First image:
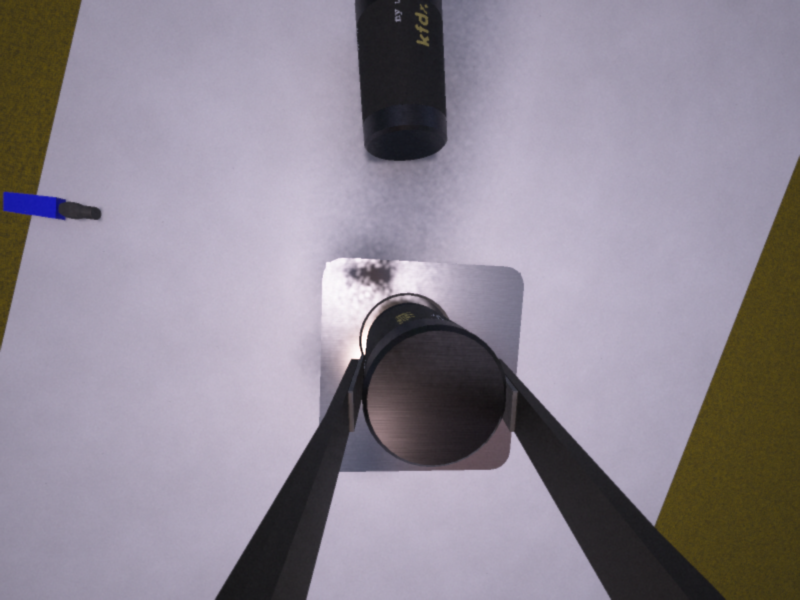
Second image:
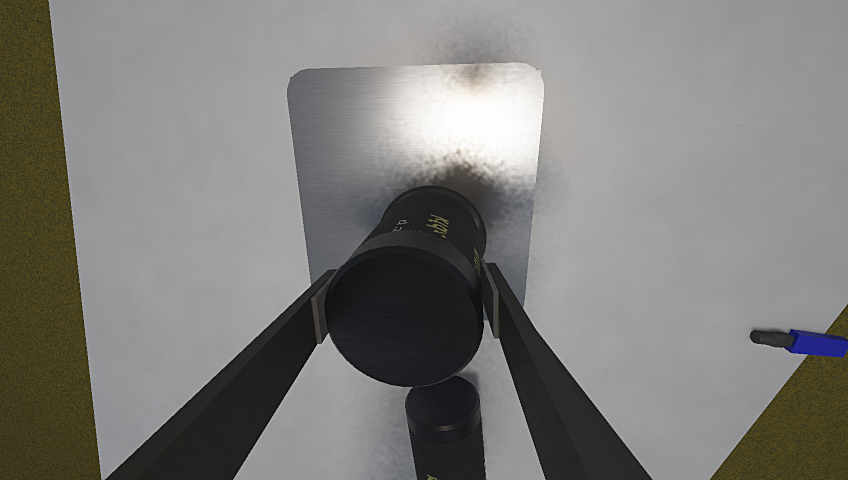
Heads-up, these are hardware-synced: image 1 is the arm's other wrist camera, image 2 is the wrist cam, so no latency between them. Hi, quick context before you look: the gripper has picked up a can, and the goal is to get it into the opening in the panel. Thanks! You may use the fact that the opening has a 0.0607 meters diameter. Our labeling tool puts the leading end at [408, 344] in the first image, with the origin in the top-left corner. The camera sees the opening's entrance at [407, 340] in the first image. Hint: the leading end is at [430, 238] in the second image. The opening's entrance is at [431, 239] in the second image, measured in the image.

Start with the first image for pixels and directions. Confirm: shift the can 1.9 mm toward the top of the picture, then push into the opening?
Yes. It's already straight, so go ahead.
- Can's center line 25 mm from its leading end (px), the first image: [413, 354]
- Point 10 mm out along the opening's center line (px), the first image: [408, 343]
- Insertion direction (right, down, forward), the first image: [-0.10, -0.10, 0.99]
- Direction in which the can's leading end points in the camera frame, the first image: [-0.09, -0.10, 0.99]
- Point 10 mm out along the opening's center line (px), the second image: [429, 245]
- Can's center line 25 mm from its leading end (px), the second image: [424, 254]
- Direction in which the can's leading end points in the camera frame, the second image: [0.13, -0.33, 0.94]
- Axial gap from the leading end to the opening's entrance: 4.4 mm
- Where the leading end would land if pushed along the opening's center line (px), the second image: [430, 236]
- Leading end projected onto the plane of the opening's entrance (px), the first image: [407, 343]
